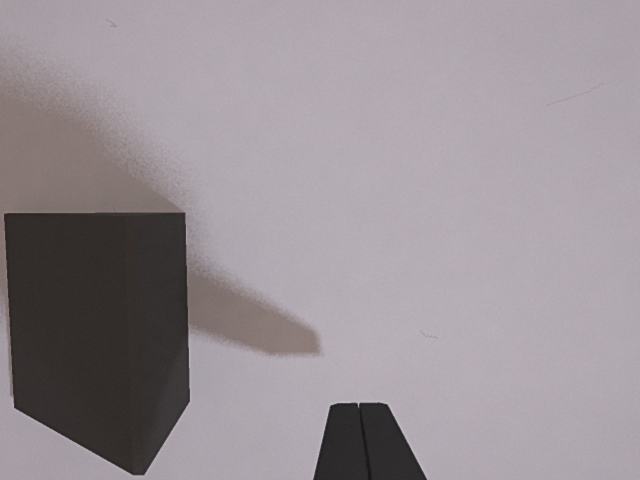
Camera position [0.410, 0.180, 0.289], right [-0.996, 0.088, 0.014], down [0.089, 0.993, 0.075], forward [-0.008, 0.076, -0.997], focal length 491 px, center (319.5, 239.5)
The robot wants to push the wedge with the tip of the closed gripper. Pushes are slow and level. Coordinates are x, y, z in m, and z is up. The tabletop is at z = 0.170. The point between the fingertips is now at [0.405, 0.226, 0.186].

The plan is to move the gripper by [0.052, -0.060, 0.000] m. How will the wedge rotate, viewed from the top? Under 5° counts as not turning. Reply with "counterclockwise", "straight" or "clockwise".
counterclockwise

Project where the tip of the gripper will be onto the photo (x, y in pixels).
[80, 152]

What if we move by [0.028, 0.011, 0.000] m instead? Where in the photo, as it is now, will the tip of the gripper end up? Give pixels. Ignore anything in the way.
[232, 470]

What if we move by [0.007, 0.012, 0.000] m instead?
[330, 468]
